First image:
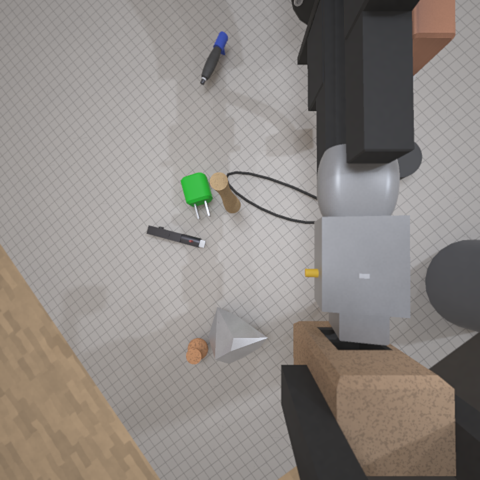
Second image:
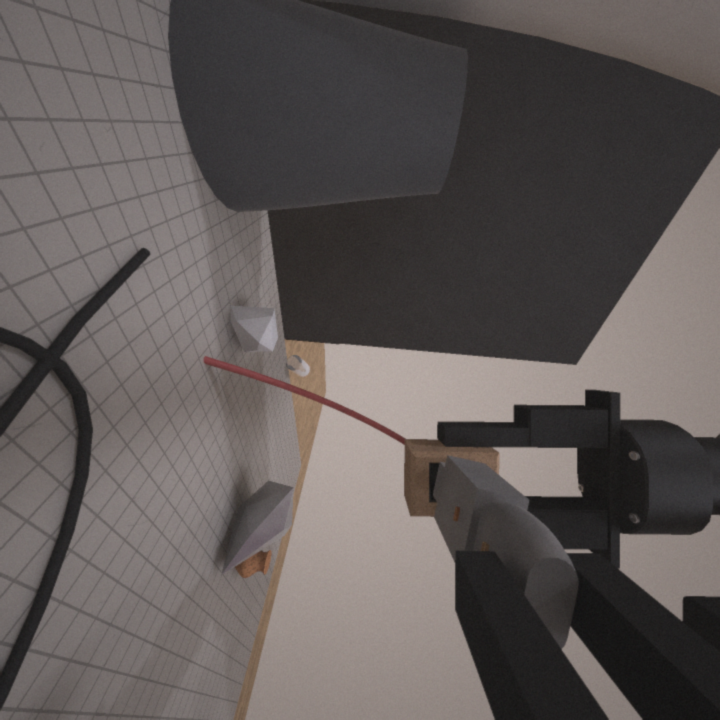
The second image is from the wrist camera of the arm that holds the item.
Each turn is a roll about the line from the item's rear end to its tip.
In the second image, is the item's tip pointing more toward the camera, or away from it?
Away
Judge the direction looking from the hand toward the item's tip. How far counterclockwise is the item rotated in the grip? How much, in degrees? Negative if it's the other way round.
-12
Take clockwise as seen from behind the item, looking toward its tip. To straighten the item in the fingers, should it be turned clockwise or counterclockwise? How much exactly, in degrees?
12 degrees counterclockwise
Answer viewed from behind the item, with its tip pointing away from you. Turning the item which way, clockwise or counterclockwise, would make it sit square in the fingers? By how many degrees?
12 degrees counterclockwise
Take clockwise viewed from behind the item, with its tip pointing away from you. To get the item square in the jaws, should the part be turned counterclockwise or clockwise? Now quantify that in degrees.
12 degrees counterclockwise
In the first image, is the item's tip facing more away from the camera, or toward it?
Away
